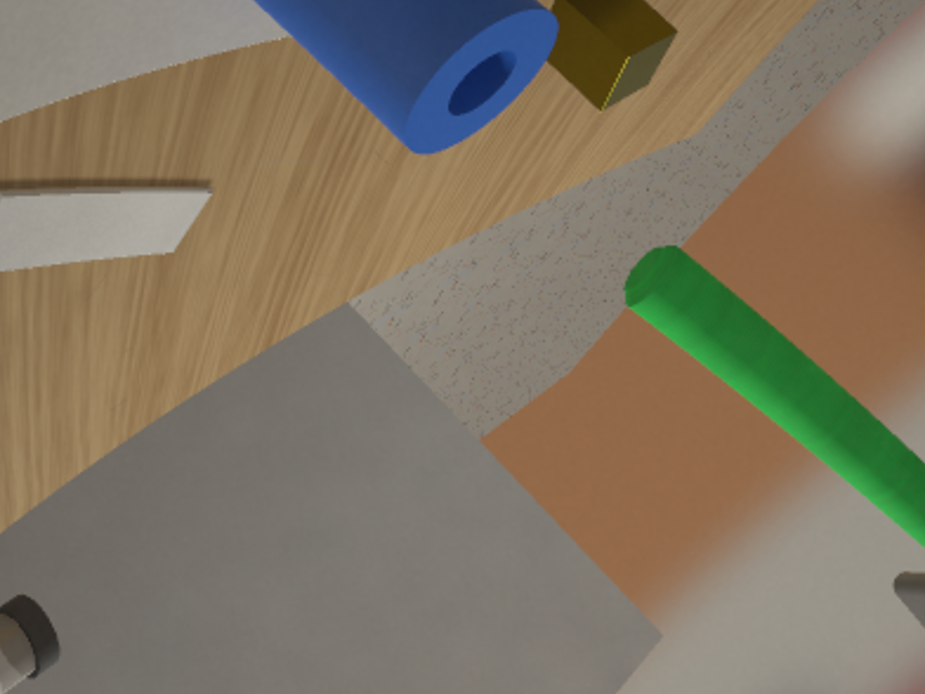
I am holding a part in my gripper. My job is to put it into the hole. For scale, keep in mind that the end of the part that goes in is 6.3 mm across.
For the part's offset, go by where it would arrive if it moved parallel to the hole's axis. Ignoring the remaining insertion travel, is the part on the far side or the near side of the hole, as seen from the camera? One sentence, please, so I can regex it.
It is on the near side.
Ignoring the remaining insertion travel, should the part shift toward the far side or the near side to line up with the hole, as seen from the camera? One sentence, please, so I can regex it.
It should shift toward the far side.
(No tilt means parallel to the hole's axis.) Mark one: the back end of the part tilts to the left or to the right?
right
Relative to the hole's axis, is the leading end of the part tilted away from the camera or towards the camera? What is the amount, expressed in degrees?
25° towards
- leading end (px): [642, 268]
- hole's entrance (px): [482, 83]
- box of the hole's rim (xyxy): [448, 50, 516, 115]
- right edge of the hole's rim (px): [515, 53]
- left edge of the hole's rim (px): [450, 113]
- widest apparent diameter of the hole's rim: 88 px
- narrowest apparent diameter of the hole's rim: 33 px
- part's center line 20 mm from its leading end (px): [811, 406]
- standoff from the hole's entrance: 22.7 mm
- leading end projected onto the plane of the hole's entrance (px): [458, 86]
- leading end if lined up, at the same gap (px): [660, 259]
